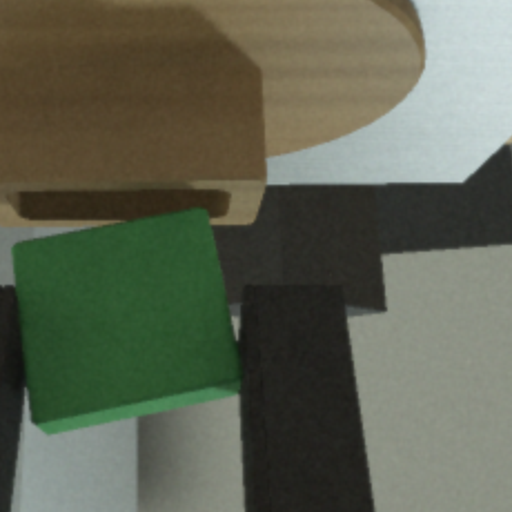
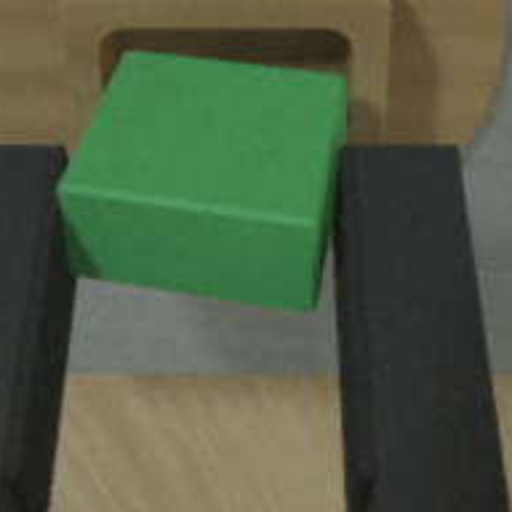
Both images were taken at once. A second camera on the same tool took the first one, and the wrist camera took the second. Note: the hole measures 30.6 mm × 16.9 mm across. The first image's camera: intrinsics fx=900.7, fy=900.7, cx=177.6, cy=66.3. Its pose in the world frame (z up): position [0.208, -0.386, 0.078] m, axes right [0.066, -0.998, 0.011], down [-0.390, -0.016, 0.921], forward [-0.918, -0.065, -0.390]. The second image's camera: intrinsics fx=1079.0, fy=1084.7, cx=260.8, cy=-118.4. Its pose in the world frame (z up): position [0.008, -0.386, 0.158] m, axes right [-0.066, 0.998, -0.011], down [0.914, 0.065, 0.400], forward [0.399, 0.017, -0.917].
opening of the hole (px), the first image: [120, 205]
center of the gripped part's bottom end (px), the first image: [112, 237]
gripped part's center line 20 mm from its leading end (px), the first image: [137, 385]
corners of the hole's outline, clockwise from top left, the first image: [1, 191], [232, 188], [226, 218], [21, 221]
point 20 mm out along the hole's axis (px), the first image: [118, 354]
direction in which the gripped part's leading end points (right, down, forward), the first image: [-0.19, -0.87, 0.46]
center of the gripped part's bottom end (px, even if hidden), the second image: [235, 103]
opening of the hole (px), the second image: [226, 87]
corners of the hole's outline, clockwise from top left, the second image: [97, 27], [353, 28], [349, 145], [106, 144]
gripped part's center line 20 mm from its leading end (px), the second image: [192, 230]
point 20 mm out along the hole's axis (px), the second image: [219, 197]
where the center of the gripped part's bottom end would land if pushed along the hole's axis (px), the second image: [236, 82]
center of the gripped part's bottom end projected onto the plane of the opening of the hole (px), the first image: [112, 207]

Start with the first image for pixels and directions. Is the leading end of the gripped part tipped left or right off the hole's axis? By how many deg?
left, 10°

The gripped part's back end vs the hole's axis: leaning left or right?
right

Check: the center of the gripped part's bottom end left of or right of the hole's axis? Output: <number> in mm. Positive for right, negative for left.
-1

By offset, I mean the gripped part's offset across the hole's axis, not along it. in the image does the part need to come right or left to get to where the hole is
right

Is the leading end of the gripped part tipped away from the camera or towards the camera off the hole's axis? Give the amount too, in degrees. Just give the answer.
away, 6°

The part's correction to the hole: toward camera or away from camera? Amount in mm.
Toward camera, 1 mm.

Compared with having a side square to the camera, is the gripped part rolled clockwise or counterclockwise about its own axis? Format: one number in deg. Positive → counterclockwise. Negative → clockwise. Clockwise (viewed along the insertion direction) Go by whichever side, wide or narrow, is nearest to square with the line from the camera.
1

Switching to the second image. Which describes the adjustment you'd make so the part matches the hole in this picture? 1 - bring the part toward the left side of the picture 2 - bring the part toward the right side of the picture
1

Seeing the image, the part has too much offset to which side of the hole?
The right
